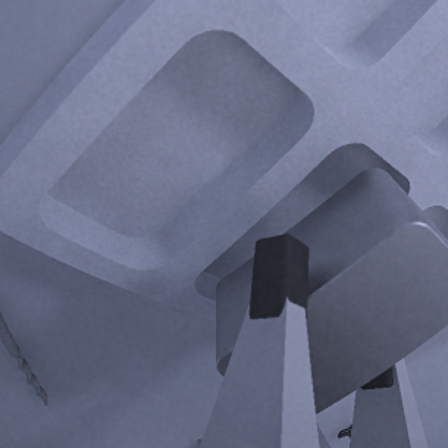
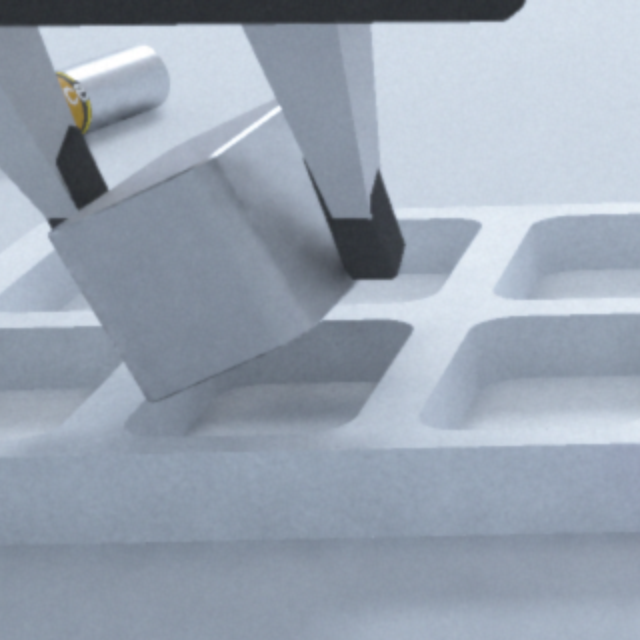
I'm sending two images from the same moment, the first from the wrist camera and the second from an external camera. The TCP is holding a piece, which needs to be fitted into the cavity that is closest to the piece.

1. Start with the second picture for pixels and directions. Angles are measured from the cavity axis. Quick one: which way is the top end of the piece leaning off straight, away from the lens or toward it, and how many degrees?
Away from the lens, 7.3°
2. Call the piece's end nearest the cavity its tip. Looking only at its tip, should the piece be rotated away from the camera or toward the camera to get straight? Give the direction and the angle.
Away from the camera, 7.3°
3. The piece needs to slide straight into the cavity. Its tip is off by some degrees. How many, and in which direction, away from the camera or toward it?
7.3 degrees, toward the camera.
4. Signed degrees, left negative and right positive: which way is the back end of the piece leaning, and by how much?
-21.6°
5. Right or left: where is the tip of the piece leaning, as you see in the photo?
right
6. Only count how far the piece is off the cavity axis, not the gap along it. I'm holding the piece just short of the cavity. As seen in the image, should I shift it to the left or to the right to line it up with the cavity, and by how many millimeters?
To the left, 1.6 mm
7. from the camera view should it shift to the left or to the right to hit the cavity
to the left
